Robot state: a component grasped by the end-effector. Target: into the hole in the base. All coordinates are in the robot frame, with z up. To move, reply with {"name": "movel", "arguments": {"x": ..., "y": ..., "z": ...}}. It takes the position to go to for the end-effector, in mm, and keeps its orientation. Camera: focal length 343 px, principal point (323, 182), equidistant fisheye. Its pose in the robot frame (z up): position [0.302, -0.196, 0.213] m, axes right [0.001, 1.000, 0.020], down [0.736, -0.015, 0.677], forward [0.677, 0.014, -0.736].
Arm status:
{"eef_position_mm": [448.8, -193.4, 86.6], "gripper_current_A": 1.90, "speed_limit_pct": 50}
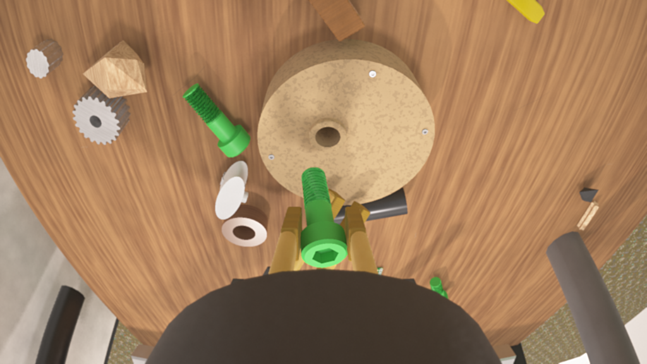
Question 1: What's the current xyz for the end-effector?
[448.8, -193.4, 86.6]

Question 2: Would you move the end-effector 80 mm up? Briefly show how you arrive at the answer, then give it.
Now at [448.8, -193.4, 86.6]
Move by [0.0, 0.0, 80.0]
x: 448.8 + 0.0 = 448.8
y: -193.4 + 0.0 = -193.4
z: 86.6 + 80.0 = 166.6
So: {"name": "movel", "arguments": {"x": 448.8, "y": -193.4, "z": 166.6}}

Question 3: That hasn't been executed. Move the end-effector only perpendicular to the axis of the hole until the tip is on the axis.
{"name": "movel", "arguments": {"x": 435.9, "y": -183.5, "z": 86.6}}
